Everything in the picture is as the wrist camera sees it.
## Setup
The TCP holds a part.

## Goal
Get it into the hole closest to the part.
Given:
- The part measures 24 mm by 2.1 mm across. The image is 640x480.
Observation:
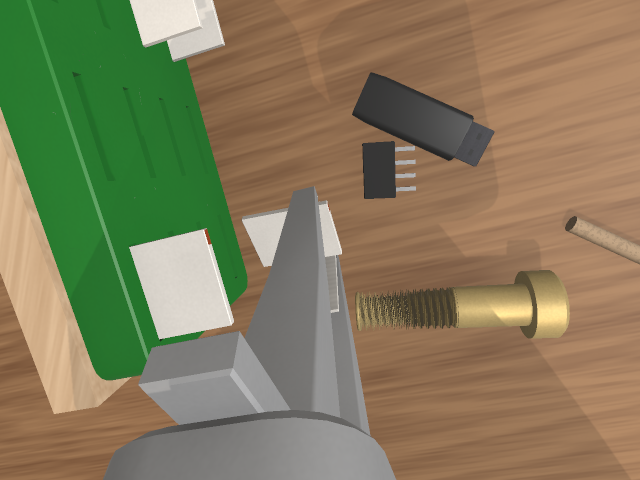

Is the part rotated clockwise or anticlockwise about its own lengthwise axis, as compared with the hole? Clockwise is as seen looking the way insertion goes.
Anticlockwise
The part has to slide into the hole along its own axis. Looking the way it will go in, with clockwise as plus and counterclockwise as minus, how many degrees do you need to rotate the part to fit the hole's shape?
+29.3°
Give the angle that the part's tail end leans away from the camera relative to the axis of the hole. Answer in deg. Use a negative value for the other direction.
-1.4
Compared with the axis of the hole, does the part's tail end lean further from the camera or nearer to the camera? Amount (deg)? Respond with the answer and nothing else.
Nearer, 1.4°
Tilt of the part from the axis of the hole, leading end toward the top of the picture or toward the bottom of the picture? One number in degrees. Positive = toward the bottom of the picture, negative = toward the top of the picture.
-2.8
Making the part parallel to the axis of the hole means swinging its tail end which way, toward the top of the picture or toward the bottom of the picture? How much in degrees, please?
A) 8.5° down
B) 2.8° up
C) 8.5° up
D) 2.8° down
B
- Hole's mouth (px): (227, 246)
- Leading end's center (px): (253, 242)
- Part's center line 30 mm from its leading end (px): (329, 229)
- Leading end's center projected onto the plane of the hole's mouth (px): (229, 248)
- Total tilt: 3.1°
